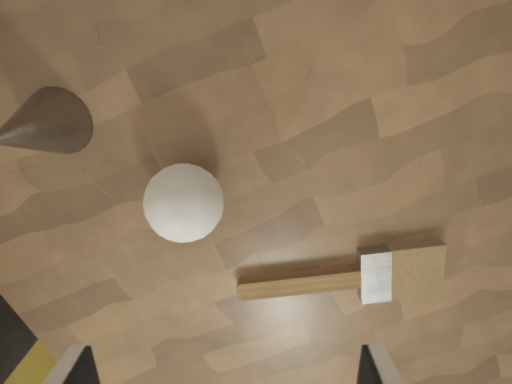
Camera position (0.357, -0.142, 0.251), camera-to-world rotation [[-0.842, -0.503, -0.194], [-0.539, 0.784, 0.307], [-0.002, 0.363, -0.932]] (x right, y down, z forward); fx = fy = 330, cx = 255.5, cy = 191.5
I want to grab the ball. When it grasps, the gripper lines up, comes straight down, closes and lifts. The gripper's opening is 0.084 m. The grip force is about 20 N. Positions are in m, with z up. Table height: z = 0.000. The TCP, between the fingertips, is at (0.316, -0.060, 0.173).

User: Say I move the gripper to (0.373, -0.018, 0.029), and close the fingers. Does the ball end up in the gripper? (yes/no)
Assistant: no
